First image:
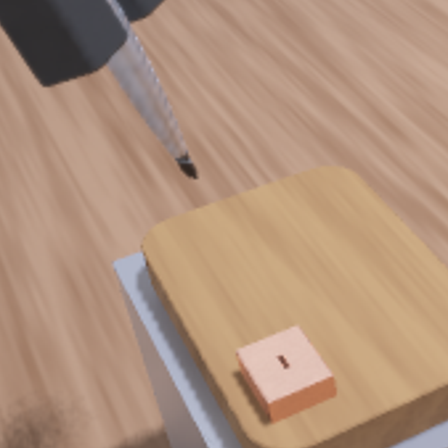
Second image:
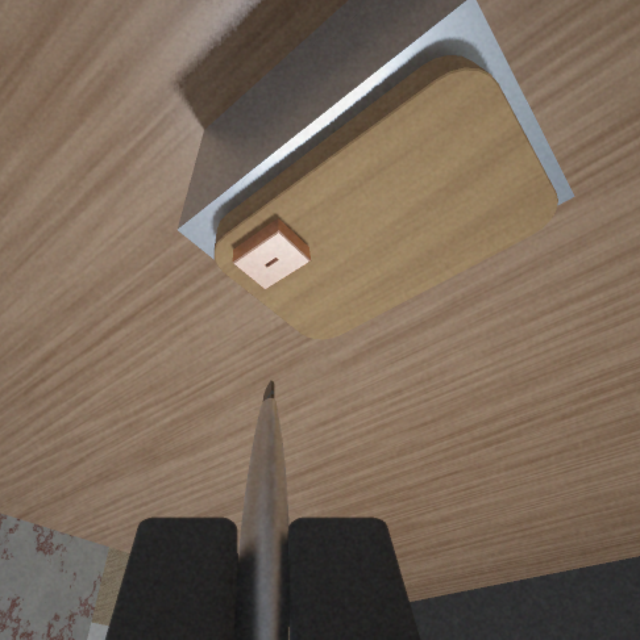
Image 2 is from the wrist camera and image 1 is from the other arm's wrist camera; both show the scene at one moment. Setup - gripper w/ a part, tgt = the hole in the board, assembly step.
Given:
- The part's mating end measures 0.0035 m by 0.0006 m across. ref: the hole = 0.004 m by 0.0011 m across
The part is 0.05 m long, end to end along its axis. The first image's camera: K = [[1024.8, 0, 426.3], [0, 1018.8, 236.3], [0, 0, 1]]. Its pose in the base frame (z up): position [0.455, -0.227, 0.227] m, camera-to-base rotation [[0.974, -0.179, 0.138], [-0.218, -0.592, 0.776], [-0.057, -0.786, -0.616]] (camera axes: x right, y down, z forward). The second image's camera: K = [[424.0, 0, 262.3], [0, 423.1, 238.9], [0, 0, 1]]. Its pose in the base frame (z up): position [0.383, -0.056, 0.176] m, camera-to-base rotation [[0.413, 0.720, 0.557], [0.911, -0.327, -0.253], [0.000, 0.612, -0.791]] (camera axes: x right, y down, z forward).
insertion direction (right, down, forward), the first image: [0.06, 0.79, 0.62]
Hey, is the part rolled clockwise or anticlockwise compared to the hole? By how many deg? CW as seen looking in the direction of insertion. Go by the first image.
Hard to tell from this view: probably between 8.0° anticlockwise and 38.0° anticlockwise. I'd look again from closer, or from another side.
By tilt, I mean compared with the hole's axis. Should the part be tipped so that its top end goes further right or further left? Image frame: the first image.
right
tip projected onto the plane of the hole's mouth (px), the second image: (267,236)
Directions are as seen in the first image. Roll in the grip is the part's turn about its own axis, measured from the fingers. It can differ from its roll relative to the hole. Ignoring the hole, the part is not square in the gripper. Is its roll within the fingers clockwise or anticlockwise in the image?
Clockwise
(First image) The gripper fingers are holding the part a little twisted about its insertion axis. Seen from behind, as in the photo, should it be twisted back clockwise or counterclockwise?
Counterclockwise
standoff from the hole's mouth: 43 mm
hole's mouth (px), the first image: (283,361)
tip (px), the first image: (193,177)
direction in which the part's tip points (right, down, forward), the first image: [0.32, 0.76, 0.57]
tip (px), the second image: (269,384)
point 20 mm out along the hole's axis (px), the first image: (267,281)
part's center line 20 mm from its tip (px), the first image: (134,75)
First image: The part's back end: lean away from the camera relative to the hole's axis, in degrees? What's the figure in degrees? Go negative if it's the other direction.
5.2
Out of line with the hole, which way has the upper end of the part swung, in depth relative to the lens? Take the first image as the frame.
Away from the lens
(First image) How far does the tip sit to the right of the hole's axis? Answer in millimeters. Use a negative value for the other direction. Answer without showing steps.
-8
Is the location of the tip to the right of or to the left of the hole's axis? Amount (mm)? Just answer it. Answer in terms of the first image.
left, 8 mm
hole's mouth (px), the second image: (271,262)
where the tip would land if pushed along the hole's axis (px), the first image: (237,360)
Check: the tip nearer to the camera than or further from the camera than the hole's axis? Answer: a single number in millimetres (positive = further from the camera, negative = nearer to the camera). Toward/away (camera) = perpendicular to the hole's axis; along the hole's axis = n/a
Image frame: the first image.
3
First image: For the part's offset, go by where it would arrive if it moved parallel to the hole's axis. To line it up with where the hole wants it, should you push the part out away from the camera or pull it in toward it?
Pull in
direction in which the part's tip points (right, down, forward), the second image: [0.04, -0.39, 0.92]
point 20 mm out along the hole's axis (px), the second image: (273,319)
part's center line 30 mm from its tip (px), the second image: (262,578)
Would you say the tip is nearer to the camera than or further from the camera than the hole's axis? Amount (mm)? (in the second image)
nearer, 9 mm
